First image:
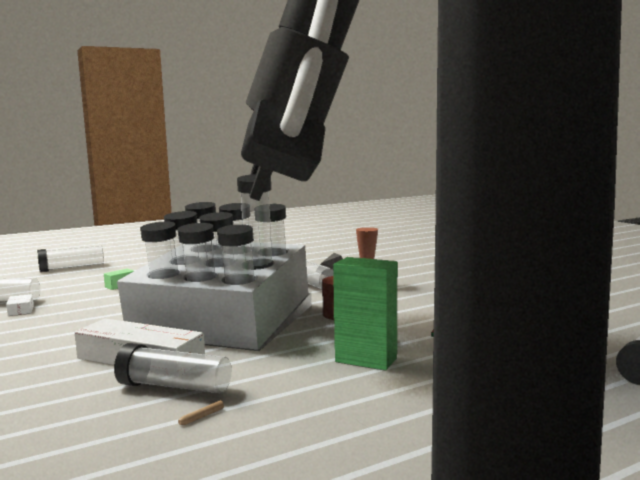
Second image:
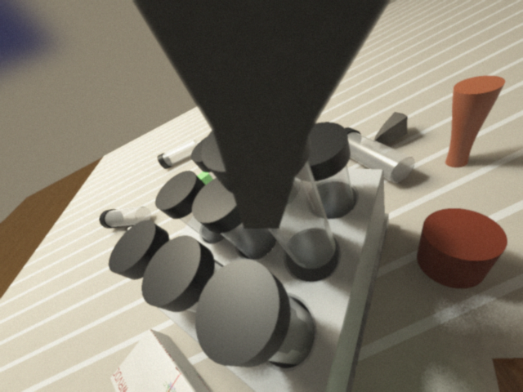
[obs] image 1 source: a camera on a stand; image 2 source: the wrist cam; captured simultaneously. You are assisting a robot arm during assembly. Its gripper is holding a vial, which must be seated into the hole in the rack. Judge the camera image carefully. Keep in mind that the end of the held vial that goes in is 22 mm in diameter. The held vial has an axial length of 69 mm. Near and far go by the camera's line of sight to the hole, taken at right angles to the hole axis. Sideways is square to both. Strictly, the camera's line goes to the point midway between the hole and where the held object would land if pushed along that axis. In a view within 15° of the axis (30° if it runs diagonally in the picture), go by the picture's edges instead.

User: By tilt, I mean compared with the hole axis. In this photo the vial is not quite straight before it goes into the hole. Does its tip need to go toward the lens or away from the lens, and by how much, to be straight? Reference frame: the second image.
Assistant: Toward the lens, 2°

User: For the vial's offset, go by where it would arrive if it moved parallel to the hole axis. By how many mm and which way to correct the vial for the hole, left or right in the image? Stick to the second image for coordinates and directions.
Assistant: 2.3 mm left

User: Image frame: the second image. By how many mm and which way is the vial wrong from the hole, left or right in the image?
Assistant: 2.3 mm right

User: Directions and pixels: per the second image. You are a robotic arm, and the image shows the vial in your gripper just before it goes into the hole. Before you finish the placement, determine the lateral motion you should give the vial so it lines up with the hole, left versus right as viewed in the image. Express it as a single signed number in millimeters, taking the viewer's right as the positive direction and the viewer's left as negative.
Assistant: -2.3 mm

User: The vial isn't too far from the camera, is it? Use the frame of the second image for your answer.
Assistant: Yes, it is.

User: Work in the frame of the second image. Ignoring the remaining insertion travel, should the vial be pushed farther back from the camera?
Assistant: No.
